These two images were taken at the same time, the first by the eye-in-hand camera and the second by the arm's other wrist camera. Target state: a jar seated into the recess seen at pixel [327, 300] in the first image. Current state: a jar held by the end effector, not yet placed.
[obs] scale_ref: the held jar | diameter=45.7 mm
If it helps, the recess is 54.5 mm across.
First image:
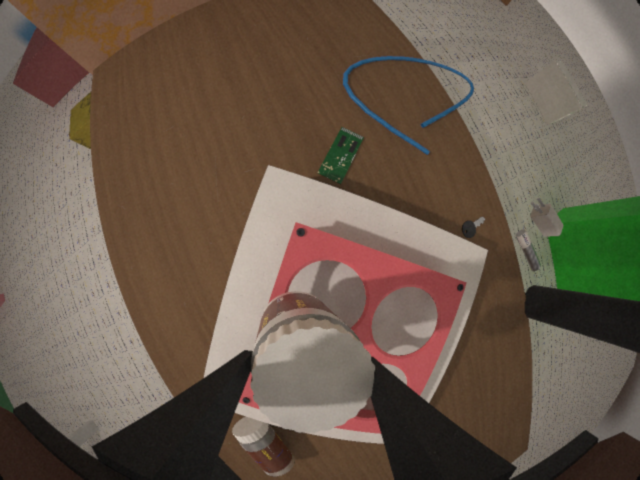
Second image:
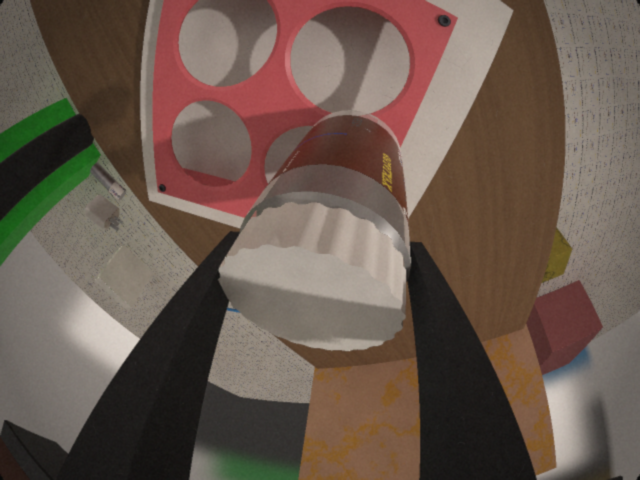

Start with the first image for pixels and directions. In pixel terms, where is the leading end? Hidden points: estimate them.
(296,325)
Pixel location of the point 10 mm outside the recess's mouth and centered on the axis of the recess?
(328,303)
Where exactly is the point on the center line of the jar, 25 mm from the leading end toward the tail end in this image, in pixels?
(299,336)
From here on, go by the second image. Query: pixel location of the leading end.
(352,155)
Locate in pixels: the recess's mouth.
(311,175)
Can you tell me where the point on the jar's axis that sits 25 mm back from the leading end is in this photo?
(344,181)
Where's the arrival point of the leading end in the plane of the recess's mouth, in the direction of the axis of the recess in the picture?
(352,149)
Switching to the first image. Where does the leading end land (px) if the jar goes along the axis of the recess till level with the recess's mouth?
(296,321)
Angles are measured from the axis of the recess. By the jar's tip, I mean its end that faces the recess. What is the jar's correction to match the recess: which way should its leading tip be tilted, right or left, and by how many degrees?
Right, 7 degrees
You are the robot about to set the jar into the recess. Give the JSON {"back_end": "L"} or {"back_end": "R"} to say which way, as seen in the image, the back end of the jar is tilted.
{"back_end": "R"}
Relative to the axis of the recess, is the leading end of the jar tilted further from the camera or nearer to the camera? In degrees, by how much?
Further, 2 degrees
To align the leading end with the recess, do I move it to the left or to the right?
Right
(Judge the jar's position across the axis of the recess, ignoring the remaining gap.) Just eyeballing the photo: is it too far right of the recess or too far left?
It's too far left.
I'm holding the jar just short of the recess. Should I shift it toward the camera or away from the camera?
I should shift it toward the camera.
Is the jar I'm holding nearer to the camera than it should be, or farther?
It's farther than it should be.
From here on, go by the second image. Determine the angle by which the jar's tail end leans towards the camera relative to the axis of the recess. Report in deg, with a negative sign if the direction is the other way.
-4
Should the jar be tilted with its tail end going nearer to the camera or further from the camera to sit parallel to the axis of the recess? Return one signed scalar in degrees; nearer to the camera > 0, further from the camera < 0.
4
